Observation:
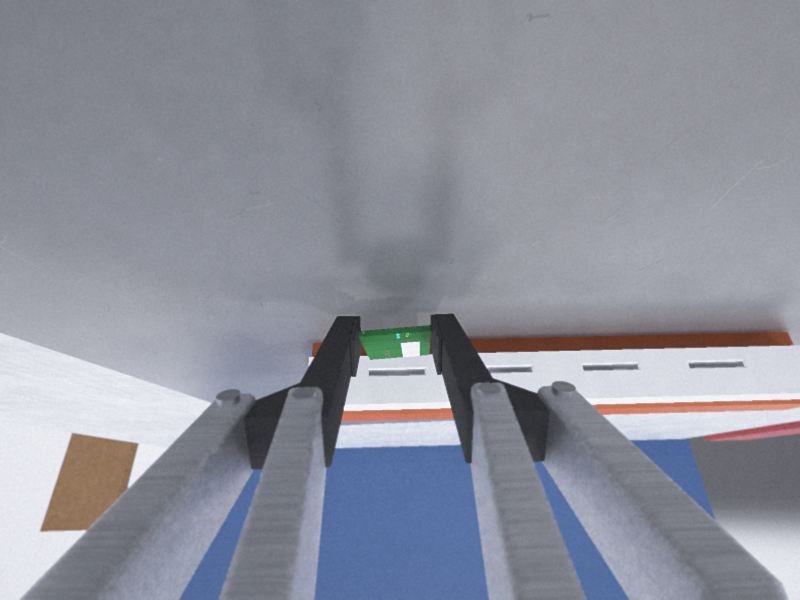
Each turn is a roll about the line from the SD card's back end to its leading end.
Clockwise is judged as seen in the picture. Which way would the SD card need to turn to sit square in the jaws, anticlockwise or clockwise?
Clockwise
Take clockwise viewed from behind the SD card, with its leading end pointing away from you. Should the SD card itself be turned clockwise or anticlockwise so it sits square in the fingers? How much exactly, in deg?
Clockwise, 2.7°
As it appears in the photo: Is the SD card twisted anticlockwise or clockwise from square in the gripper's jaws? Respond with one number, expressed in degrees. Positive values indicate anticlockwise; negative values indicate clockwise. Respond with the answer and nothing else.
+2.7
